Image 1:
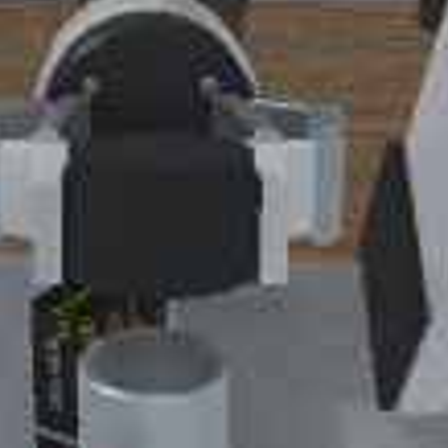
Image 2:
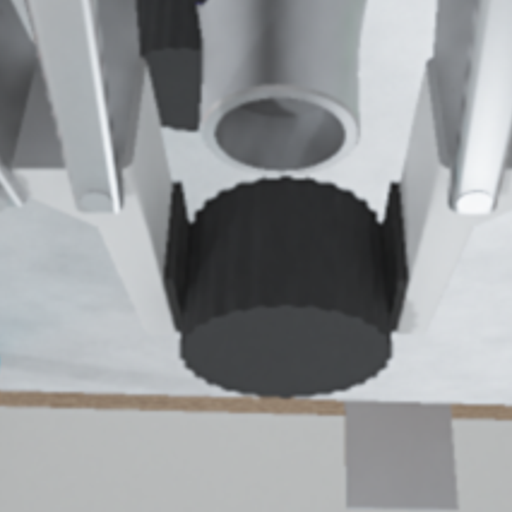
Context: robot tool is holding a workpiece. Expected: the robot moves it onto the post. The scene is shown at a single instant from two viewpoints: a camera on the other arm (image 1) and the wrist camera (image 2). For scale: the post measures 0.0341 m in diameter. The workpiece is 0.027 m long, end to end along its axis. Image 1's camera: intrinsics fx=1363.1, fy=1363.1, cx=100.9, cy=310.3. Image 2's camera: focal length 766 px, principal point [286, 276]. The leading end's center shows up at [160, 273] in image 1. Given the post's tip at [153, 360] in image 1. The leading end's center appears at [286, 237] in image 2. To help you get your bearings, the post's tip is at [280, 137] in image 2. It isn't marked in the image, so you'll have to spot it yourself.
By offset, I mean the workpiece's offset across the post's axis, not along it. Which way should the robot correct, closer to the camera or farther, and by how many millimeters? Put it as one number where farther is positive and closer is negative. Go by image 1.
+2.1 mm

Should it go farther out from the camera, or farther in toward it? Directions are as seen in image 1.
Farther out from the camera, 2.1 mm.

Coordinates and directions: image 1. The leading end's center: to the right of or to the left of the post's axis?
Right

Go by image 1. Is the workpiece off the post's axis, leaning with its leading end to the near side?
Yes

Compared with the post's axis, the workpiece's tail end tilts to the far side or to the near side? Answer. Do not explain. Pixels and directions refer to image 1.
Far side

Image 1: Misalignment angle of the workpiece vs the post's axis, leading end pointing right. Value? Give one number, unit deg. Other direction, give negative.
0

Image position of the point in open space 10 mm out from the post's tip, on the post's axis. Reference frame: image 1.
[153, 320]

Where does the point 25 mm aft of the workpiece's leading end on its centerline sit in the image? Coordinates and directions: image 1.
[161, 159]

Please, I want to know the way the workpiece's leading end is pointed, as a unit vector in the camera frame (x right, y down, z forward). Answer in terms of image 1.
[0.00, 0.95, 0.30]

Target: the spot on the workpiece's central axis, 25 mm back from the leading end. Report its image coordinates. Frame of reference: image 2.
[286, 347]

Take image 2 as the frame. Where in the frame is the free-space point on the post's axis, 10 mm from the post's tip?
[279, 178]

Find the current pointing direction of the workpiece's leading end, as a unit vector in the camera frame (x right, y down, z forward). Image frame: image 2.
[0.00, -0.85, 0.52]

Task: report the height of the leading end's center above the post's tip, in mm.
22.5 mm

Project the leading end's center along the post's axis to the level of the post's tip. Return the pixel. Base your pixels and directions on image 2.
[286, 143]

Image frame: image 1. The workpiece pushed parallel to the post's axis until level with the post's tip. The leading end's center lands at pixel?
[160, 364]

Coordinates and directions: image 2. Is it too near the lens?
No

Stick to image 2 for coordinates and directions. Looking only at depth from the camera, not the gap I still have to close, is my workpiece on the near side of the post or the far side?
It's on the far side.
